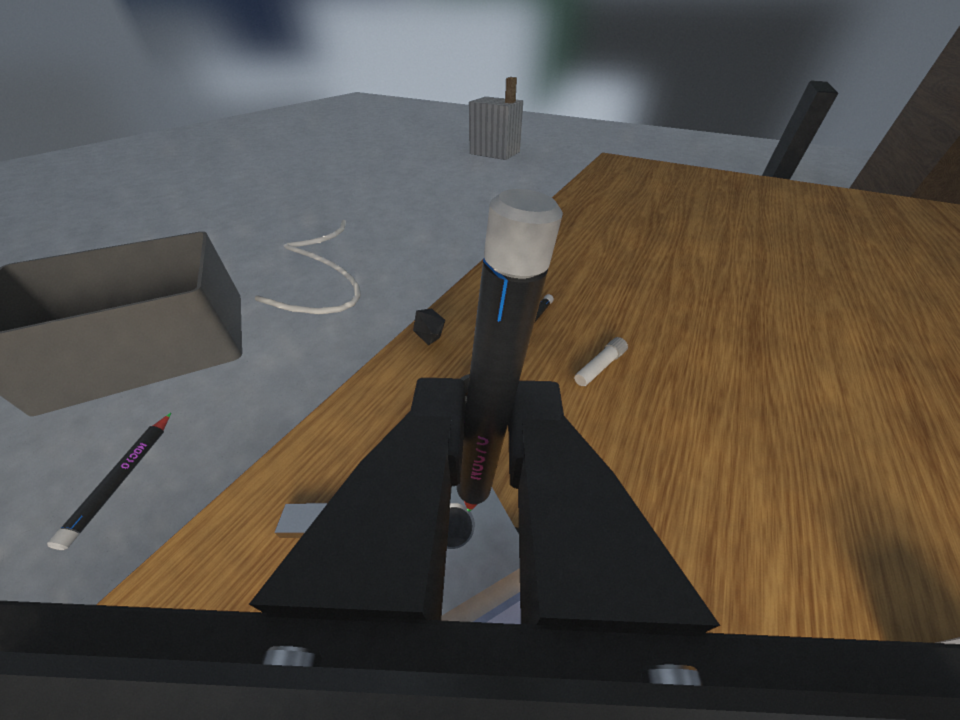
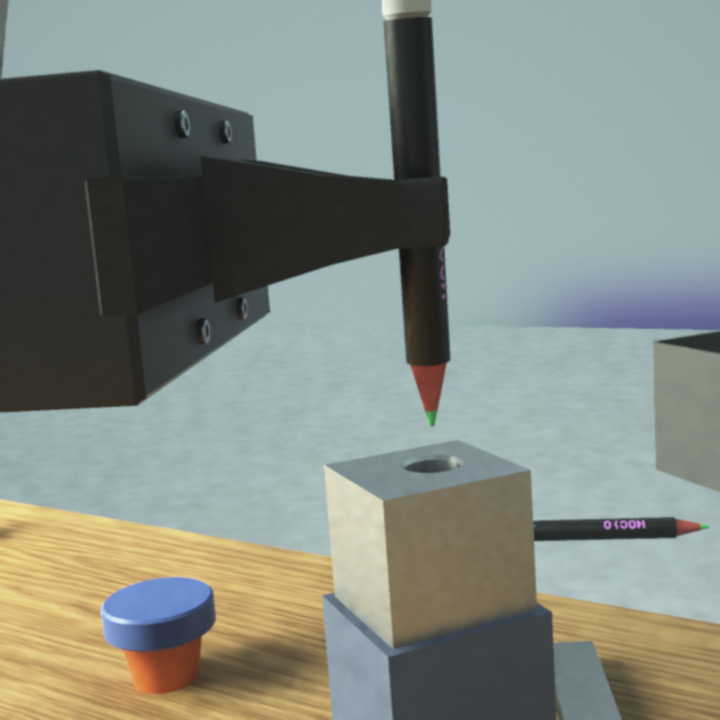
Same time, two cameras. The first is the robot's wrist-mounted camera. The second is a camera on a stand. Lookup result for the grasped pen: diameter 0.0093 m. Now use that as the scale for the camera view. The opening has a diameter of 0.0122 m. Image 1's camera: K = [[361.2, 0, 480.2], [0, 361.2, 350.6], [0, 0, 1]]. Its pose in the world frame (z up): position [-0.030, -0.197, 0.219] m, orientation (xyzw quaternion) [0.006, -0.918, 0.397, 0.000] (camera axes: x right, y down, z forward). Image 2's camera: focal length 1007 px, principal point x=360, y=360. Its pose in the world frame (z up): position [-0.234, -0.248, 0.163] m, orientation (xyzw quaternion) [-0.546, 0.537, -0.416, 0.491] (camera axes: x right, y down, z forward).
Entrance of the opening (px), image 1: x=452, y=525
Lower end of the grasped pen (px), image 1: x=469, y=510
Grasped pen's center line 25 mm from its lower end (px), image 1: x=477, y=467
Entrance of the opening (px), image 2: x=432, y=463
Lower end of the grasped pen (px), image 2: x=432, y=425
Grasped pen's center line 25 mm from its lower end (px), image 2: x=425, y=310
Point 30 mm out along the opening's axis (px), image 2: x=424, y=327
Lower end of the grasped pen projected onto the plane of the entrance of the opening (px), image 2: x=435, y=470
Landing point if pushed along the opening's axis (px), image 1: x=469, y=523
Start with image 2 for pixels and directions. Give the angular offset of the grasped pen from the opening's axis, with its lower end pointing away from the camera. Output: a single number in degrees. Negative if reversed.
5.5
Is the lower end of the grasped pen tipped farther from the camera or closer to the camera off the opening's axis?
Farther
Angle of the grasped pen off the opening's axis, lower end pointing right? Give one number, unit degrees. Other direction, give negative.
-0.1
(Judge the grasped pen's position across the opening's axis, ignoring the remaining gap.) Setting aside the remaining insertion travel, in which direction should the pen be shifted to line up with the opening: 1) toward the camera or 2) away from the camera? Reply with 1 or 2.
2
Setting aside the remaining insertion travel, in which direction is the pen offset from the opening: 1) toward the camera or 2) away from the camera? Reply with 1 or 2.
1
